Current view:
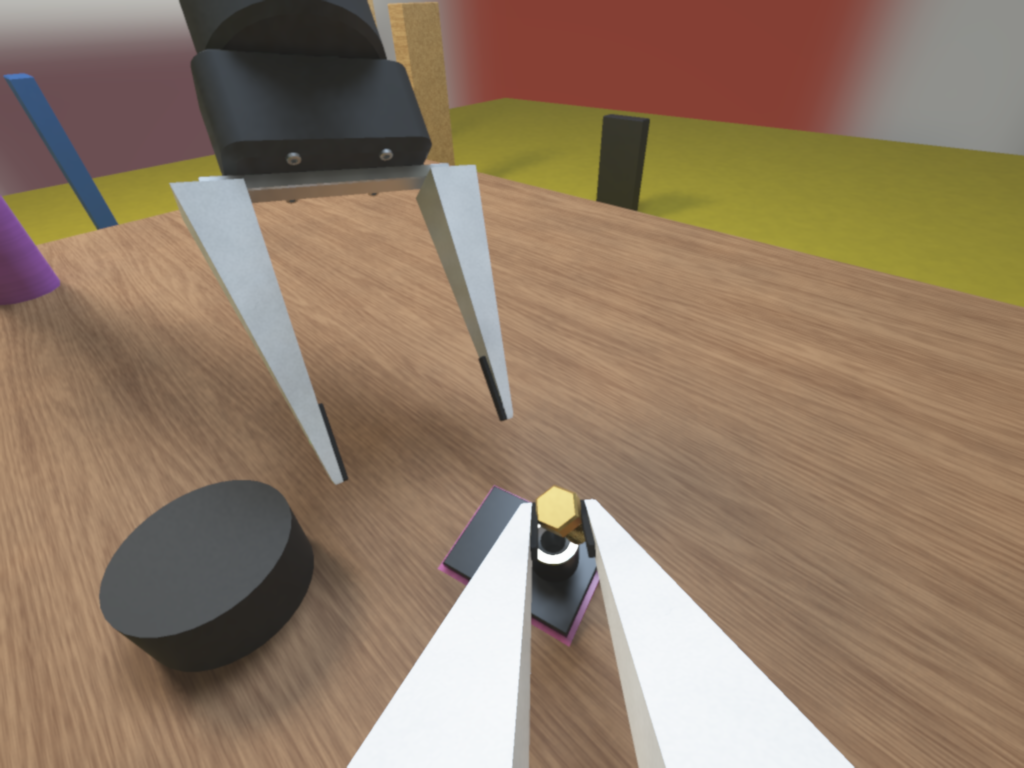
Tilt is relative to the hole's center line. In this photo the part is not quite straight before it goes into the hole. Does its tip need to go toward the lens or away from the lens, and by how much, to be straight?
Toward the lens, 10°

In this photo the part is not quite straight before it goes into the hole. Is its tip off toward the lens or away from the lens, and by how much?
Away from the lens, 10°

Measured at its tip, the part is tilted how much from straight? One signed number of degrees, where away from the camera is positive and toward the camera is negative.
+10°

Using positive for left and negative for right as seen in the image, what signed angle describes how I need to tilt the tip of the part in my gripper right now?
14°

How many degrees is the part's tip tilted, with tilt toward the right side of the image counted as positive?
14°

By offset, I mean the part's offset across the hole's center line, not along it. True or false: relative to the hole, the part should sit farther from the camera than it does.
True

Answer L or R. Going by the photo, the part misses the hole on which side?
R

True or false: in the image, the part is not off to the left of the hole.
True
